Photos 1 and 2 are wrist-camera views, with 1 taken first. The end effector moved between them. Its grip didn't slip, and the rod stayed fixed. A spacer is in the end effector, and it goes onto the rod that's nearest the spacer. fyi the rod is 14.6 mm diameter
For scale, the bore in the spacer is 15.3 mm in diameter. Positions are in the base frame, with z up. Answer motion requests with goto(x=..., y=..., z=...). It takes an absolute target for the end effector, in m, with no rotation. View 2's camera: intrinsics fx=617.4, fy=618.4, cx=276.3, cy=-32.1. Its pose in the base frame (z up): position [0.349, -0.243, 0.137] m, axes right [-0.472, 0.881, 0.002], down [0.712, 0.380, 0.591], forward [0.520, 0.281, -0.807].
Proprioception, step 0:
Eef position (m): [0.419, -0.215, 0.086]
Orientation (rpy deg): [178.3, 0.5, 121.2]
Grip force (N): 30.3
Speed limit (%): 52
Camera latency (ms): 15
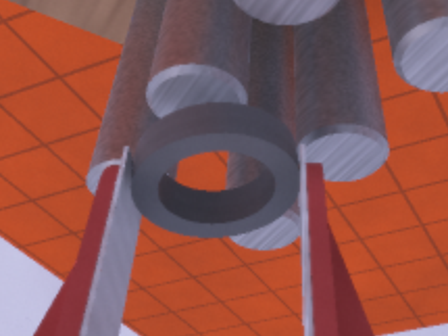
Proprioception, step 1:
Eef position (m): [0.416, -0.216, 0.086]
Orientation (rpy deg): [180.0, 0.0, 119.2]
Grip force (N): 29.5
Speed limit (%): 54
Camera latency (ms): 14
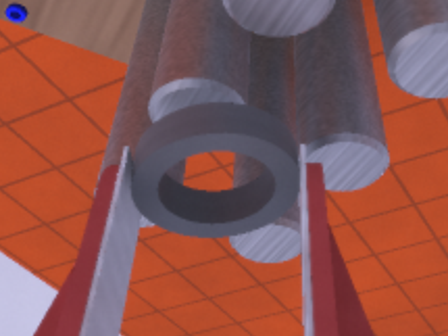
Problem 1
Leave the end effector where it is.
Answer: goto(x=0.416, y=-0.216, z=0.086)

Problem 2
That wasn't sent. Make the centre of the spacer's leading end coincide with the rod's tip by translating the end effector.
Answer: goto(x=0.418, y=-0.219, z=0.079)

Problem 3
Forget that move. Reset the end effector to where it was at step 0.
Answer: goto(x=0.419, y=-0.215, z=0.086)
